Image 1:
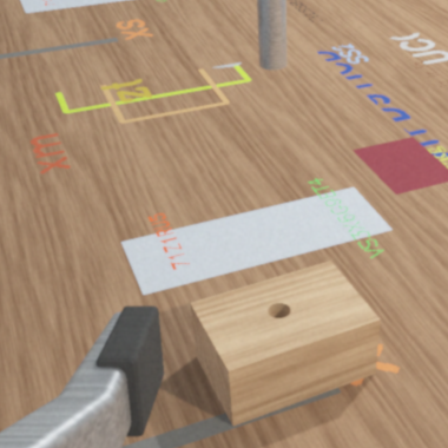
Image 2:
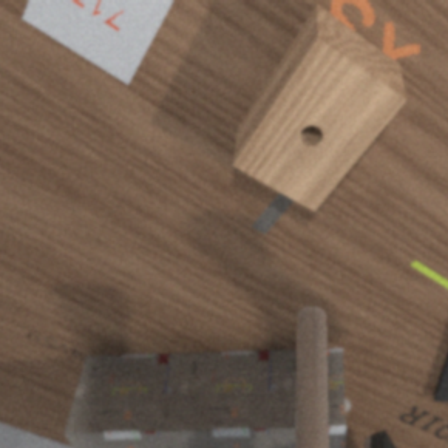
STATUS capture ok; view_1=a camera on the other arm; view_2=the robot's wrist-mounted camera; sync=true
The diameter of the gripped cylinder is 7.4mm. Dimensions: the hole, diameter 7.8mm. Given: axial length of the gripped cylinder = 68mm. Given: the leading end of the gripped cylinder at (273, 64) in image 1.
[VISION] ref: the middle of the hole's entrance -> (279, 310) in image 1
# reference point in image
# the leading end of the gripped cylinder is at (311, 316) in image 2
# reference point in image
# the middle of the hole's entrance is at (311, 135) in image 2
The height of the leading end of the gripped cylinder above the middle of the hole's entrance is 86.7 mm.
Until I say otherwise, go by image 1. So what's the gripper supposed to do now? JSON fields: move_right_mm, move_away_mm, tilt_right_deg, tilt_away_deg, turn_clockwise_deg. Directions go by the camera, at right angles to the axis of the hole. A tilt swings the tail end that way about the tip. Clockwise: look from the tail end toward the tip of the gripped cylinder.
{"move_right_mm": 0.0, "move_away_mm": 0.0, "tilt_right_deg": 0, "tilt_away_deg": 0, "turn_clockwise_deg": 0}
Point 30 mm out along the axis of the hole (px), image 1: (277, 237)
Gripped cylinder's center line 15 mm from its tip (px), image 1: (271, 8)
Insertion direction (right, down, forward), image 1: [-0.01, 0.80, 0.60]
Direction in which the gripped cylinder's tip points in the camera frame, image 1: [-0.01, 0.80, 0.60]
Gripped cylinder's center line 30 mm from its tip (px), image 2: (311, 410)
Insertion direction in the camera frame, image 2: [0.00, -0.77, 0.64]
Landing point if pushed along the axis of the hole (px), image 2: (311, 135)
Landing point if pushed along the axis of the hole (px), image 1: (279, 310)
